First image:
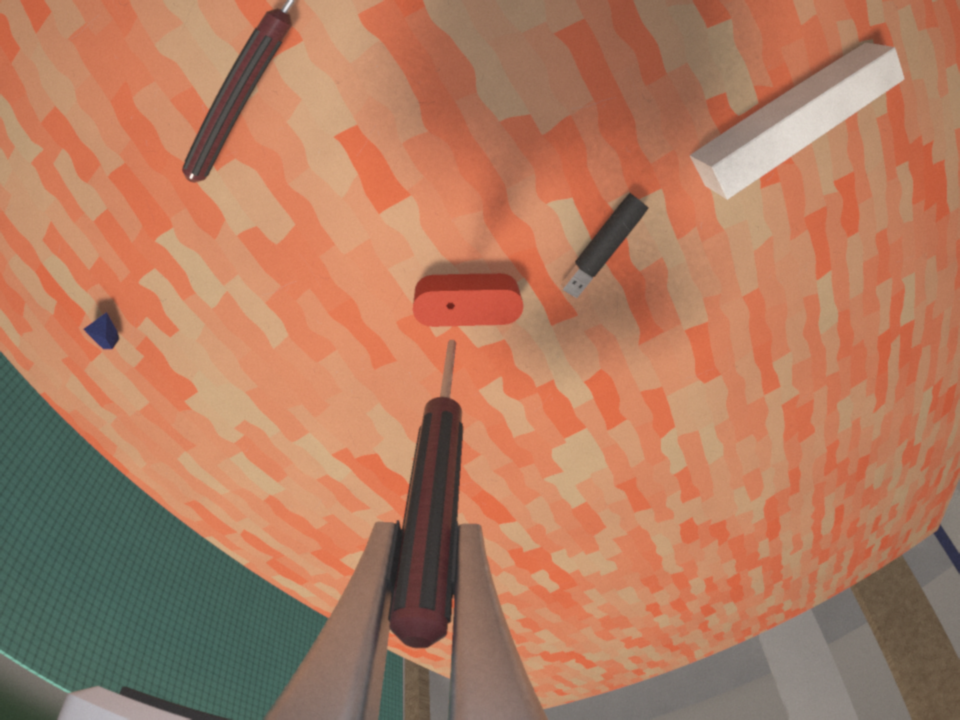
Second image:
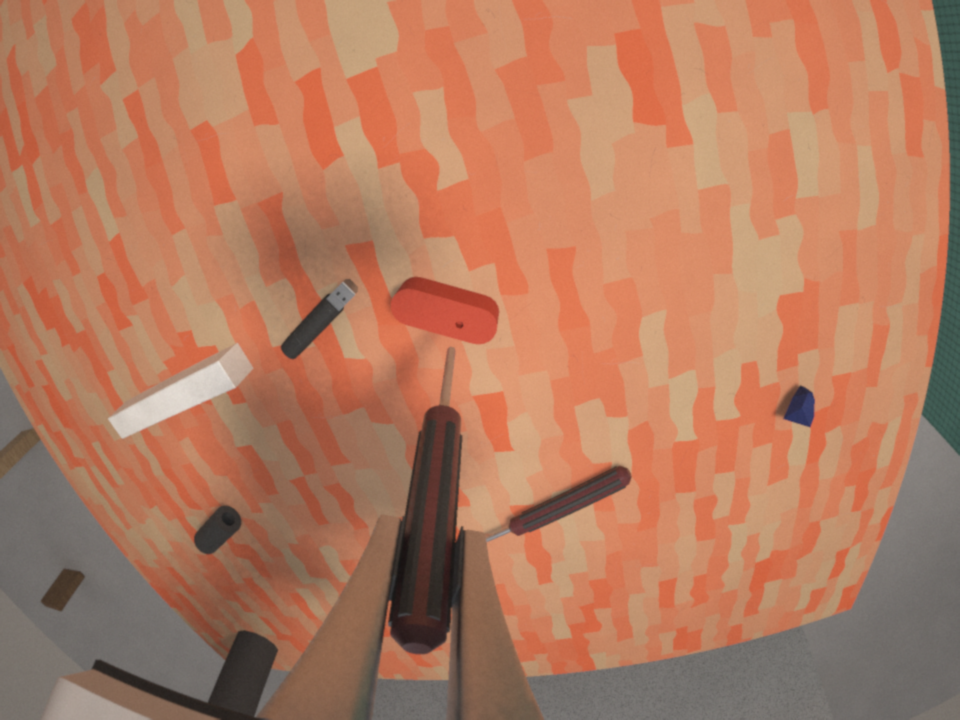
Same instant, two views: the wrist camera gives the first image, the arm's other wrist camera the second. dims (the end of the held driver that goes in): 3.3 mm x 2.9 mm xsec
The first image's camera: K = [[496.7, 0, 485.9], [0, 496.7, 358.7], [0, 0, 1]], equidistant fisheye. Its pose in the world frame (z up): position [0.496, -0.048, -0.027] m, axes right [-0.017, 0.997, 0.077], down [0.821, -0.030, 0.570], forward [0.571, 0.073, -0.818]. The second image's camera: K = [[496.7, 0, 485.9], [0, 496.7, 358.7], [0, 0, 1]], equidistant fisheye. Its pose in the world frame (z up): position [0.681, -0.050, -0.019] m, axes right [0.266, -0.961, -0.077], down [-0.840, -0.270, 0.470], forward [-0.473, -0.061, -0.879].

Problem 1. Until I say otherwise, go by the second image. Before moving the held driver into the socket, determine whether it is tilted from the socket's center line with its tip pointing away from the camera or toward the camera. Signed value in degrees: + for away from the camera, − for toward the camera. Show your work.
Tip at (451, 349)
50 mm back along its center line: (440, 440)
If it were straight, that would be at (427, 430)
The difference has a component of 6.2 px away from the camera
At about 2.75 px/mm, that's 6.2 / 2.75 = 2.3 mm
Its back end leans asin(2.3 / 50) = 3° that way, so its tip points toward the camera
So: -3

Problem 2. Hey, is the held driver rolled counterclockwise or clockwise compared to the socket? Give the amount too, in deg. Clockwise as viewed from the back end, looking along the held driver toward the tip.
Unclear from this view: somewhere between 5° clockwise and 28° counterclockwise. I'd look again from closer, or from another side.

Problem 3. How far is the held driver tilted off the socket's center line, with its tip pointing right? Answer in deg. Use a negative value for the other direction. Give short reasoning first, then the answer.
Tip at (451, 349)
50 mm back along its center line: (440, 440)
If it were straight, that would be at (427, 430)
The difference has a component of 15.2 px right
At about 3.52 px/mm, that's 15.2 / 3.52 = 4.3 mm
Its back end leans asin(4.3 / 50) = 5° that way, so its tip points left
So: -5
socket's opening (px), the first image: (450, 305)
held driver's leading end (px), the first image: (452, 342)
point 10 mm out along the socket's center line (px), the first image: (451, 318)
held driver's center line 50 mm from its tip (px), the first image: (440, 431)
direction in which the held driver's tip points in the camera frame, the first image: [0.01, -0.53, 0.85]
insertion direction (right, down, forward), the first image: [-0.08, -0.57, 0.82]
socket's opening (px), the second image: (459, 324)
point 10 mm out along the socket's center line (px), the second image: (456, 335)
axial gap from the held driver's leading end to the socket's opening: 25.3 mm
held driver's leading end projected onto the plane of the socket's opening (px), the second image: (459, 321)
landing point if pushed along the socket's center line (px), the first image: (450, 308)

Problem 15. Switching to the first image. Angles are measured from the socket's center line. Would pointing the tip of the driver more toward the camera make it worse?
No

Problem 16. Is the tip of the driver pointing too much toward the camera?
No
